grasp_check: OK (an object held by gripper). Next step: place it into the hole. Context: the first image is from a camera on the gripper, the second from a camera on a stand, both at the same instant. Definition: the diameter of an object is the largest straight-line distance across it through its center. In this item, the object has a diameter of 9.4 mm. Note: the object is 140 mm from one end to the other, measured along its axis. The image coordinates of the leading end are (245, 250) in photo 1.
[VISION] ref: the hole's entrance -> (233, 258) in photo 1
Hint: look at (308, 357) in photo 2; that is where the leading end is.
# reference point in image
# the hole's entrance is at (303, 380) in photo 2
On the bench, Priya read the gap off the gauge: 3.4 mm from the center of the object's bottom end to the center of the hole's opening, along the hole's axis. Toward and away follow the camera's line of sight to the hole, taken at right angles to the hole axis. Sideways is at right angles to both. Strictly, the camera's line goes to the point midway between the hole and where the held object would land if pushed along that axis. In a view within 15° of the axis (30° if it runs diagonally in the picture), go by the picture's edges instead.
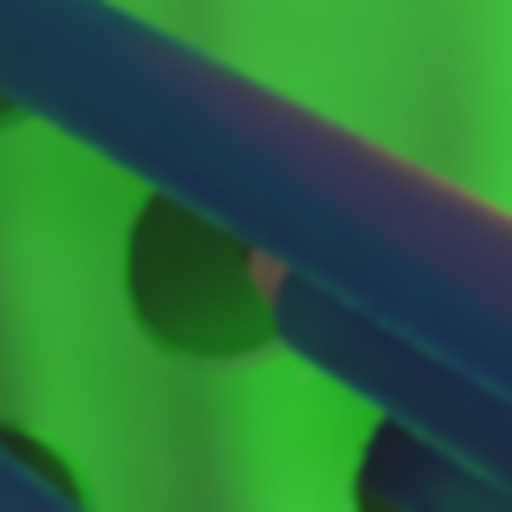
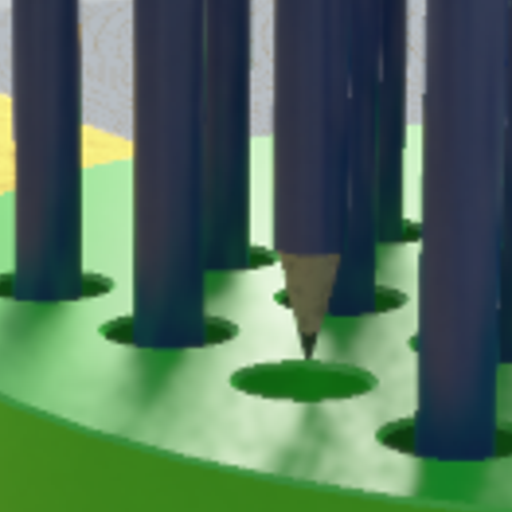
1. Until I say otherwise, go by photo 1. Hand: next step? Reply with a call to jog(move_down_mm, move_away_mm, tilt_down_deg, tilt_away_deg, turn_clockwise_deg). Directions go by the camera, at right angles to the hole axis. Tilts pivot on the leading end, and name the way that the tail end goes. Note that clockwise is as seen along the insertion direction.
jog(1.0, 1.4, 0, 0, 0)
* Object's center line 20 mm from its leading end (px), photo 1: (368, 326)
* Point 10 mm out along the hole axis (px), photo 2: (304, 302)
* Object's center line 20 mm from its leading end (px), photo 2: (310, 199)
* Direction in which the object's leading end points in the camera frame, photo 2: [-0.02, 0.96, 0.26]
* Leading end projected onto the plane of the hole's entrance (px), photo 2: (307, 384)
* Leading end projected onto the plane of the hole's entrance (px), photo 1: (225, 239)
